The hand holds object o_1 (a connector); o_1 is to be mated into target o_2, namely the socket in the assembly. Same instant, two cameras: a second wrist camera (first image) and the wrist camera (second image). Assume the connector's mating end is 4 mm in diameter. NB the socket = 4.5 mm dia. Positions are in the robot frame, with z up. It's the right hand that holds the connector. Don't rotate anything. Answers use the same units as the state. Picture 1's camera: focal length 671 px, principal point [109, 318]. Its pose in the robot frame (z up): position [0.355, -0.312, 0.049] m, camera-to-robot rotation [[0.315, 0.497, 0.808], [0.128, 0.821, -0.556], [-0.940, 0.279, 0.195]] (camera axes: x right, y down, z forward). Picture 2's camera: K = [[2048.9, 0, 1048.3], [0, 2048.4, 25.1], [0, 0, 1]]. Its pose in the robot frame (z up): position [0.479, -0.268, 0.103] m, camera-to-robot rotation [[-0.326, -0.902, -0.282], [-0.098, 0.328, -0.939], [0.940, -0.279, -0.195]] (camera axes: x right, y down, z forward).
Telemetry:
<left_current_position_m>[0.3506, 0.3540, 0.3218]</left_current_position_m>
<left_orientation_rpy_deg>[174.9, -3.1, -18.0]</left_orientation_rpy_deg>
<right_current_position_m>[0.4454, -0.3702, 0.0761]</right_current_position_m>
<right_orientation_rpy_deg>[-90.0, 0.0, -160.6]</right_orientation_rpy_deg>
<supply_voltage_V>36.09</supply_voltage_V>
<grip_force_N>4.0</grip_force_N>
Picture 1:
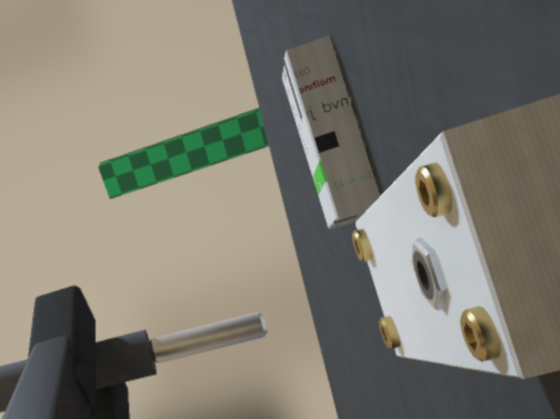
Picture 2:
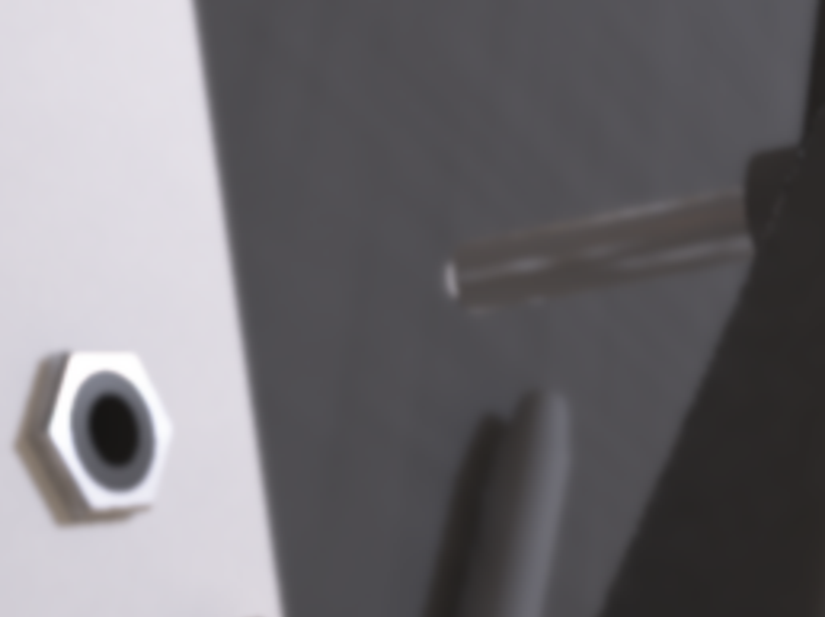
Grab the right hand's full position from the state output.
[0.4454, -0.3702, 0.0761]

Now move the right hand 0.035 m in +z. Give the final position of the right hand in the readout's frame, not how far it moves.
[0.4454, -0.3702, 0.1111]

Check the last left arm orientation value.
[174.9, -3.1, -18.0]

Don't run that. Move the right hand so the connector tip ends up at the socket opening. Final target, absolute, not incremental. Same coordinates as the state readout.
[0.4428, -0.3692, 0.0531]
